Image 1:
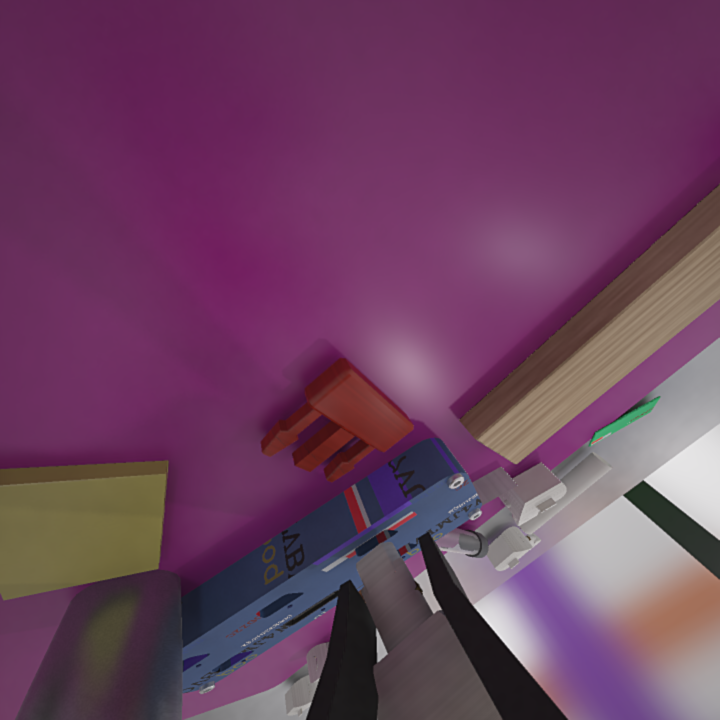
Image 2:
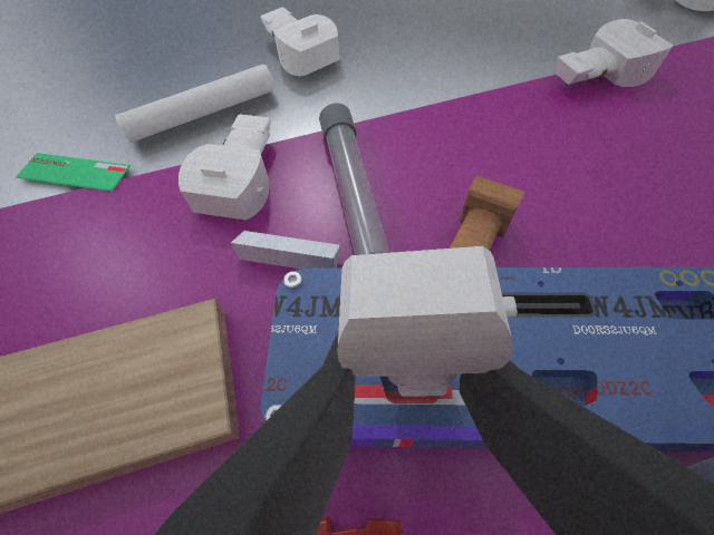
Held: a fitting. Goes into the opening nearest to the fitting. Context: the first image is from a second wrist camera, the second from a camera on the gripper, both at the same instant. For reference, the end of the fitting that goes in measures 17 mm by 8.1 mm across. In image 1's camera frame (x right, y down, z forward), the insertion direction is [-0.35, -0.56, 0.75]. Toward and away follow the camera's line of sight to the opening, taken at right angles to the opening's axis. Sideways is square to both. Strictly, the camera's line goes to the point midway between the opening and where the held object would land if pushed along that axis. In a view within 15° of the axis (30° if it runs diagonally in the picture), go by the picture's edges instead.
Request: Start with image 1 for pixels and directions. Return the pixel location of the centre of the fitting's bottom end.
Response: (371, 554)

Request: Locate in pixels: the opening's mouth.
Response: (374, 542)

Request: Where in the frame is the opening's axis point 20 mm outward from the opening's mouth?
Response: (397, 602)

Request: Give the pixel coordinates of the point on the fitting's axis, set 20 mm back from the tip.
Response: (401, 614)

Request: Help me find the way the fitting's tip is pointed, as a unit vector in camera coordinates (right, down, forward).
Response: [-0.47, -0.53, 0.70]

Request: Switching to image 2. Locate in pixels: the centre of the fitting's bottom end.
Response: (422, 382)

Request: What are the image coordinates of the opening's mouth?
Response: (411, 385)

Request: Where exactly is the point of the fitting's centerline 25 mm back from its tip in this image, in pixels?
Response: (420, 348)

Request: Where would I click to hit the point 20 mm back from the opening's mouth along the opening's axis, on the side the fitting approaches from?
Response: (417, 365)

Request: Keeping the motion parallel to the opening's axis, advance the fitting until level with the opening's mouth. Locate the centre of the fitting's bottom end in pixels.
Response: (421, 385)

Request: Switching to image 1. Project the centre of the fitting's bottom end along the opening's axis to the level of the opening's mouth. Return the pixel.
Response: (368, 546)

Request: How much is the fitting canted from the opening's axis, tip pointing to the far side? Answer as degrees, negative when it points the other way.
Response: -2

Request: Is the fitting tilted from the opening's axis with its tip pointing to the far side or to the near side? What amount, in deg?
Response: 2° to the near side

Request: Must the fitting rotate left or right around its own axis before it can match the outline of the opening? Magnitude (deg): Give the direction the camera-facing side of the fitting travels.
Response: 0°

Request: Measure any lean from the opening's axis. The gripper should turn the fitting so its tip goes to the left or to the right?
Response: So the tip goes to the right.

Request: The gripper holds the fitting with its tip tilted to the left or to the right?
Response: The tip is tilted to the left.

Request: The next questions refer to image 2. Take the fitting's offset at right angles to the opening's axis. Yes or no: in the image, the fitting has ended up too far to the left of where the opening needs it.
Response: No

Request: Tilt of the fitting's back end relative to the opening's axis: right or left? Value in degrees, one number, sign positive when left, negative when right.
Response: 7
